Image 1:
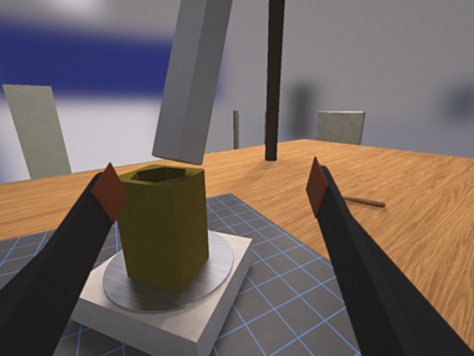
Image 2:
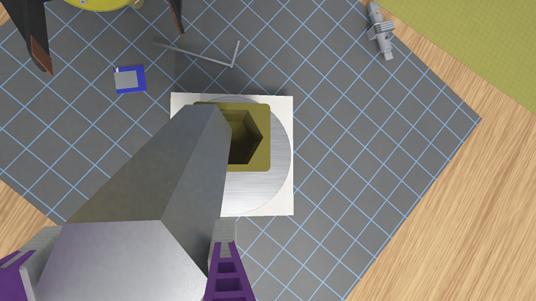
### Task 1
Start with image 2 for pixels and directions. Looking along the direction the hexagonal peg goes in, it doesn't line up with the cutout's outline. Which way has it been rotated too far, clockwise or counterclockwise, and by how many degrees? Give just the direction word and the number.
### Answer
counterclockwise 2
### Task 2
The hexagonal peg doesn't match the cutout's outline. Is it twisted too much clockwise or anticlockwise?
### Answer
anticlockwise
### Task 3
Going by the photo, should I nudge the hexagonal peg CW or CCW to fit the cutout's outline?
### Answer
Nudge it 2° CW.
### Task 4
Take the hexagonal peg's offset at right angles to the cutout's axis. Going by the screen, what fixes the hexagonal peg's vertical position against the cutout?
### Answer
Bring it lower
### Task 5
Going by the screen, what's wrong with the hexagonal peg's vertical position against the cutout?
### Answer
It's high
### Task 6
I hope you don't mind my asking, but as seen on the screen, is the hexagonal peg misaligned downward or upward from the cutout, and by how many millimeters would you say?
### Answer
Upward, 2.9 mm
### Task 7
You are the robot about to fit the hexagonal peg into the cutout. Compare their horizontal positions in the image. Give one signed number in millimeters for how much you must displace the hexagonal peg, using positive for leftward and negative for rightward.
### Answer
-19.2 mm
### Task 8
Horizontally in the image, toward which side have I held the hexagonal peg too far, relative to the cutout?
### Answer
The left.
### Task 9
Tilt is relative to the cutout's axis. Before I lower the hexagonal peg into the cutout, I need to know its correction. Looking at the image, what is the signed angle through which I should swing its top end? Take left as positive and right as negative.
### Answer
-4°
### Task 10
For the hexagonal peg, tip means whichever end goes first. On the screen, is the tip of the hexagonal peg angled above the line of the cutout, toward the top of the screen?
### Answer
Yes
